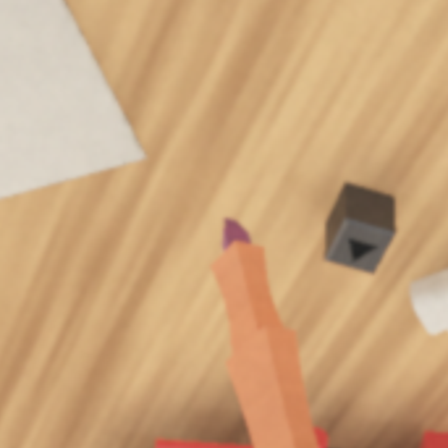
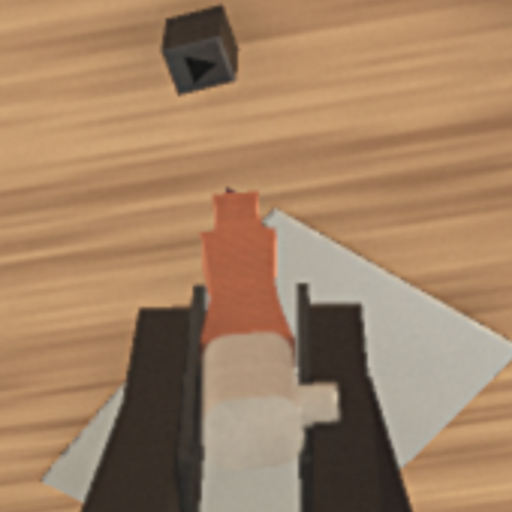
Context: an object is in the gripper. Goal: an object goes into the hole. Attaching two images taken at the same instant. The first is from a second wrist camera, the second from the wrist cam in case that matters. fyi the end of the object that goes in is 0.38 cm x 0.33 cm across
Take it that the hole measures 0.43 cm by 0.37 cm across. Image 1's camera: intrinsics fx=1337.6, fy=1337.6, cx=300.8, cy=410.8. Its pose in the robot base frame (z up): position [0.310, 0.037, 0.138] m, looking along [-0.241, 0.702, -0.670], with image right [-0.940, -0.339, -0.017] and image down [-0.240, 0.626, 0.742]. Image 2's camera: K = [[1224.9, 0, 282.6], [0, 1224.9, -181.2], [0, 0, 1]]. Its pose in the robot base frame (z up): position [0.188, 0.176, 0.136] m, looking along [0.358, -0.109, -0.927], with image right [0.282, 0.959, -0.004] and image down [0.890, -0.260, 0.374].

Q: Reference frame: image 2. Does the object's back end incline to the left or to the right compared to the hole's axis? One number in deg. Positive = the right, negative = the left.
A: +2

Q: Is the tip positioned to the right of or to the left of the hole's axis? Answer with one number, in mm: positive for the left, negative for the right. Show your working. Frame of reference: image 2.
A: Tip at x=235, y=195, hole at x=198, y=67
Gap along the axis ≈ 2.6 mm
Pushed straight in, it lands at x=236, y=182
Its miss has a component of 47.5 px to the right
Scale that way ≈ 7.95 px/mm
Offset = 47.5 / 7.95 = 6.0 mm
So: -6.0

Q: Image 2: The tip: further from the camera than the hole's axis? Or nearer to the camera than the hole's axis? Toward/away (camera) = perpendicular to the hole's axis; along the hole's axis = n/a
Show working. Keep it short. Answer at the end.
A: Image 2: tip at x=235, y=195, hole at x=198, y=67
Image 1: tip at x=227, y=220, hole at x=359, y=249
Let g be the gap along the axis, d the offset away from image 2's camera, and s the offset to the right in image 2
s ≈ 6.0 mm
In image 2 it looks 15.2 mm out along the axis: 0.55 g + 0.83 d - 0.03 s = 15.2
In image 1 it looks -3.9 mm out along the axis: 0.66 g - 0.53 d + 0.54 s = -3.9
Solving: g = 2.7 mm, d = 16.8 mm
So: further

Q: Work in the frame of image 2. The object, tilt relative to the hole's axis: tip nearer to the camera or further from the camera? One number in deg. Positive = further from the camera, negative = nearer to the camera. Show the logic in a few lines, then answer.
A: If it were straight, the object would be seen about 39° from end-on
It's seen about 18° from end-on
Its back end leans 39 - 18 = 21° nearer to the camera, so its tip points further from the camera
So: +21

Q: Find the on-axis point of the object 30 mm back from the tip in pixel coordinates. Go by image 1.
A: x=282, y=434

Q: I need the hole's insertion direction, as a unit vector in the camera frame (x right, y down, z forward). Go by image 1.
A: [0.02, -0.74, 0.67]

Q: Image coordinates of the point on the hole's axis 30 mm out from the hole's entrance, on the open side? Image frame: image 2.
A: x=178, y=235

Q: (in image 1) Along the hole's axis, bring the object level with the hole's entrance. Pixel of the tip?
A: x=228, y=206

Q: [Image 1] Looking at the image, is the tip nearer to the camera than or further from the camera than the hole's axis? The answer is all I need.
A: nearer

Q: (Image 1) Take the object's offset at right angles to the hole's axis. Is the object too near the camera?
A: Yes
